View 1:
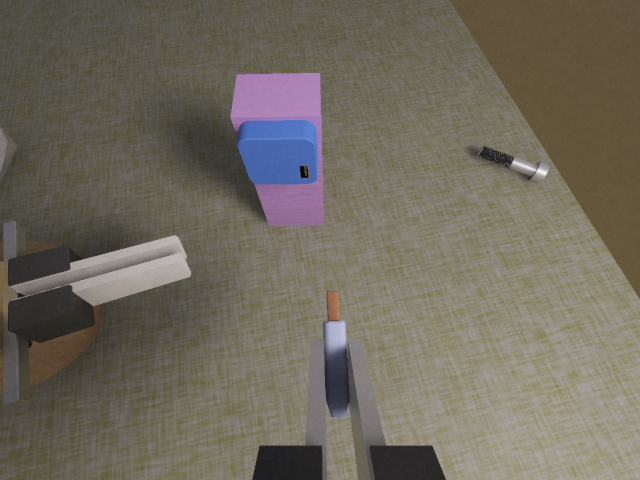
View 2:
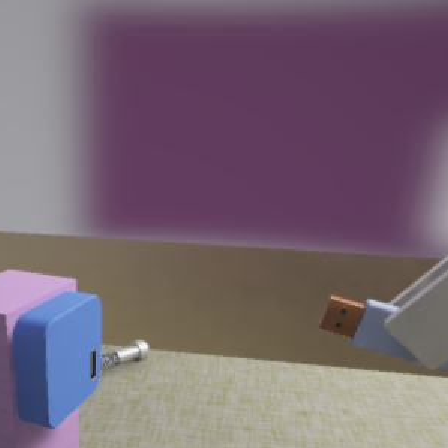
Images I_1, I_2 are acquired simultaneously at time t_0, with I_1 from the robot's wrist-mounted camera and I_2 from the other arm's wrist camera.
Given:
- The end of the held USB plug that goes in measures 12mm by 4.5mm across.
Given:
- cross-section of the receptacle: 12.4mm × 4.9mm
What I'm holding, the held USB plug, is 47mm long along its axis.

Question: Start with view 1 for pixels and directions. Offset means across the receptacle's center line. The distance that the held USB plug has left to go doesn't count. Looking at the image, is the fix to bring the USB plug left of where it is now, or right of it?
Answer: The fix is to bring it left.
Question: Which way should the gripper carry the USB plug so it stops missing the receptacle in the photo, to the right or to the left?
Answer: It should carry it to the left.
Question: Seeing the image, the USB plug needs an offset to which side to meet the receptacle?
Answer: The left
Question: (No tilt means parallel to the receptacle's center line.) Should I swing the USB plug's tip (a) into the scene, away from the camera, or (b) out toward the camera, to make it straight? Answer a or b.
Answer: a
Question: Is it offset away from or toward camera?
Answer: Toward
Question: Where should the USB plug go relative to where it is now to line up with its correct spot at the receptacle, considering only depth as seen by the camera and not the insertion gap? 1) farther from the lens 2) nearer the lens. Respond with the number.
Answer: 1
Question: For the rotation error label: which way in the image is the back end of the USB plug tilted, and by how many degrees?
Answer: Right, 2.4°
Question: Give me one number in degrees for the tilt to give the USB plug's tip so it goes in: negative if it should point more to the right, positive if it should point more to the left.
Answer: -2.4°
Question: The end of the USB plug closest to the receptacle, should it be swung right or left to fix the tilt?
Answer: It should be swung right.
